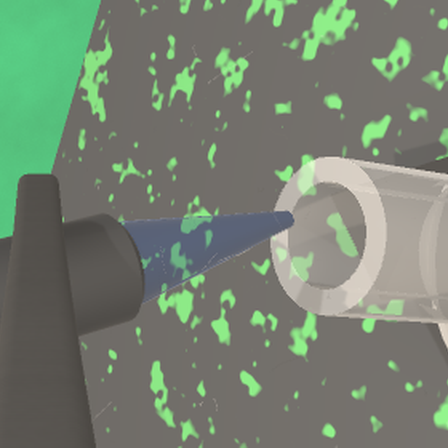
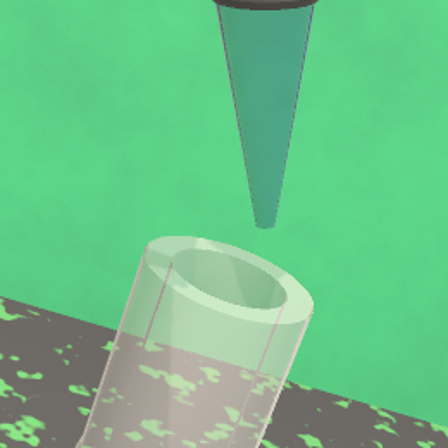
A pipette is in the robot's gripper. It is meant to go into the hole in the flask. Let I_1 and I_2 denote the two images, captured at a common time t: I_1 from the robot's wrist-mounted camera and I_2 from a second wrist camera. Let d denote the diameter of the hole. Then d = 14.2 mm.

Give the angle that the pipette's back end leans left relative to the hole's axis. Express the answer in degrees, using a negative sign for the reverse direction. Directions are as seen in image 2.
+19
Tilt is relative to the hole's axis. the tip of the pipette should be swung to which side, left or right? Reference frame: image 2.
left
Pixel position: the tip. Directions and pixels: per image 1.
[288, 218]
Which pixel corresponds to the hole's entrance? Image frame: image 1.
[325, 235]
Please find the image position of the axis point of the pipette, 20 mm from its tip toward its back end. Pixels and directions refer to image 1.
[157, 255]
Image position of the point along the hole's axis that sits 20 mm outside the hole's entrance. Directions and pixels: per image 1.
[210, 222]
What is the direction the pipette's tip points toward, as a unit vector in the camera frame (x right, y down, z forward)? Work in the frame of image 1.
[0.88, -0.17, 0.44]
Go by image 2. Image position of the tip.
[265, 225]
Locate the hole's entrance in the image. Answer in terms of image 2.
[230, 278]
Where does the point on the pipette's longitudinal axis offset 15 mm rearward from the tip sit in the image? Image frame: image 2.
[265, 95]
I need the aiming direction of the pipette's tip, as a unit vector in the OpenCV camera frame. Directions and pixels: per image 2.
[0.00, 0.88, 0.47]
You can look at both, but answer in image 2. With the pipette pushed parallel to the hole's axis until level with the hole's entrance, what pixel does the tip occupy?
[243, 283]
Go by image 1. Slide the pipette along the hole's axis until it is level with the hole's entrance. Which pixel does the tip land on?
[330, 223]
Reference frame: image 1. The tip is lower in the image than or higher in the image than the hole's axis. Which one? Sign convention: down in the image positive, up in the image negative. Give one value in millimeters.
-1.6
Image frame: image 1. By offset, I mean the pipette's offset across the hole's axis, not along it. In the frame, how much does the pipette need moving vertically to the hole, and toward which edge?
1.6 mm, toward the bottom edge
